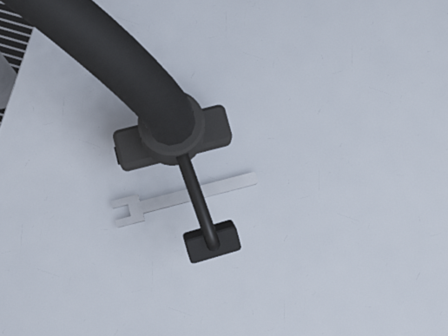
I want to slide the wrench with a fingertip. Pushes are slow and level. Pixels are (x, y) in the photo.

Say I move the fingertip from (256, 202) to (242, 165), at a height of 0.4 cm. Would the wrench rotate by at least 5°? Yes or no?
Yes
